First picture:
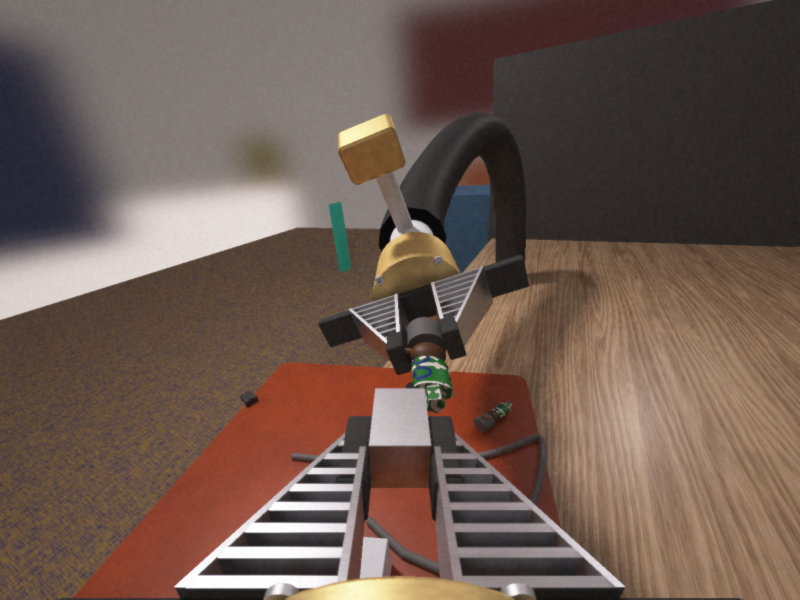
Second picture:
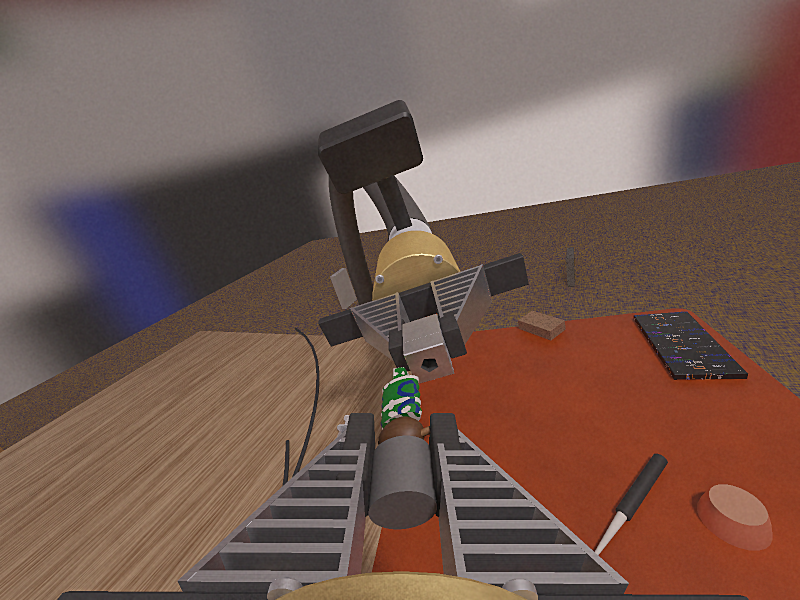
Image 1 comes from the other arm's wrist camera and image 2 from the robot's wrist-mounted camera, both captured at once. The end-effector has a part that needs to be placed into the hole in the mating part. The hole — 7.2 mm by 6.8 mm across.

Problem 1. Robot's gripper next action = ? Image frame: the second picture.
Turn the part 9 degrees clockwise, as seen from its rear end. Shift the part 12.1 mm right and 2.9 mm toward the camera. Then guide it straight in.
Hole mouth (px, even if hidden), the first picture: (400, 406)
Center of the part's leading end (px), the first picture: (435, 405)
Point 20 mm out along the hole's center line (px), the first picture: (400, 372)
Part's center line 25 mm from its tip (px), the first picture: (429, 364)
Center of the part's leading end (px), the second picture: (400, 373)
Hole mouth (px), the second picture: (429, 364)
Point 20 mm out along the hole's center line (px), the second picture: (434, 400)
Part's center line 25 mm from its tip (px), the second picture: (401, 421)
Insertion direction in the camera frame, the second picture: [-0.01, -0.44, 0.90]
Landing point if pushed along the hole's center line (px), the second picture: (400, 372)
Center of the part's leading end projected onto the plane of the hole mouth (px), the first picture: (435, 406)
